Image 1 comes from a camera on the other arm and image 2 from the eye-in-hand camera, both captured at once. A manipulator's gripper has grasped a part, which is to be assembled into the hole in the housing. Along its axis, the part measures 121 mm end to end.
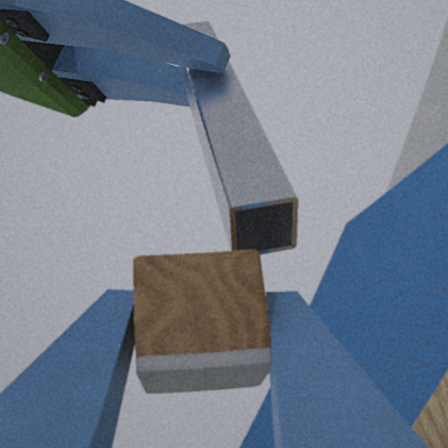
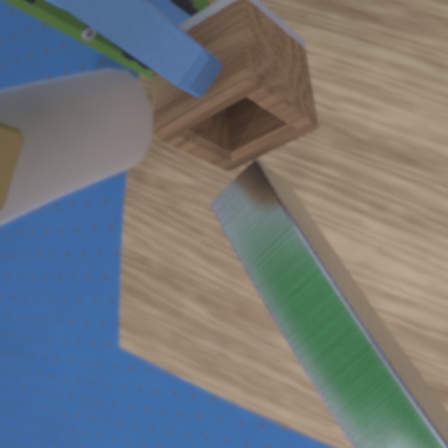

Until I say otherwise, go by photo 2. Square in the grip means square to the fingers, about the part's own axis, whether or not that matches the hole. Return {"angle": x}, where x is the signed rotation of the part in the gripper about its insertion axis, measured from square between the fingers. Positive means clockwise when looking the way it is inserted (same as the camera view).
{"angle": -18}
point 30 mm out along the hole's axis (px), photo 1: (187, 164)
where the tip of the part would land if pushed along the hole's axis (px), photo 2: (247, 169)
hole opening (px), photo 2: (238, 131)
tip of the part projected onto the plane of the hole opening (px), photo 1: (268, 255)
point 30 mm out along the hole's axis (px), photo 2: (257, 267)
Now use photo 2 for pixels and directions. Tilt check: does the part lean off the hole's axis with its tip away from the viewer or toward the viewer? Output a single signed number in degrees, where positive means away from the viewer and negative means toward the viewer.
17
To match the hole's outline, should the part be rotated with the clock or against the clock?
against
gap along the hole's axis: 6.3 mm
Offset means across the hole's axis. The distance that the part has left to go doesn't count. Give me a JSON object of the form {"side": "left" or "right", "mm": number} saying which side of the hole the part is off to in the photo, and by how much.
{"side": "right", "mm": 1.0}
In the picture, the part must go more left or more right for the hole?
More left
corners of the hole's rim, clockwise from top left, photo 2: (186, 134), (245, 101), (289, 129), (232, 157)
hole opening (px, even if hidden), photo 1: (195, 276)
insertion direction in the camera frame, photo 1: [0.10, 0.80, -0.59]
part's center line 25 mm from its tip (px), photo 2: (298, 272)
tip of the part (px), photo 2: (250, 193)
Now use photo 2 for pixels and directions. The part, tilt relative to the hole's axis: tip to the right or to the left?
left
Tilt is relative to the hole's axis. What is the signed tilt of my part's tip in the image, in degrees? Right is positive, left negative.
-17°
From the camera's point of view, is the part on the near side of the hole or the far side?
The far side.
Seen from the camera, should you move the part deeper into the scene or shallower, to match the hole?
Shallower
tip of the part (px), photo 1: (264, 229)
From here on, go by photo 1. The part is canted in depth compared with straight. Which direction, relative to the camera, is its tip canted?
Toward the camera
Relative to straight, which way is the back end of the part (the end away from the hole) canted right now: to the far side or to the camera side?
Far side
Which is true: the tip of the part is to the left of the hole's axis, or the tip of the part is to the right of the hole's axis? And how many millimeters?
right, 16.2 mm
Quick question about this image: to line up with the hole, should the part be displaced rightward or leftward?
It should be displaced leftward.
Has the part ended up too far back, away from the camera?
No
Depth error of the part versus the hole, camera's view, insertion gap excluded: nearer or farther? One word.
nearer
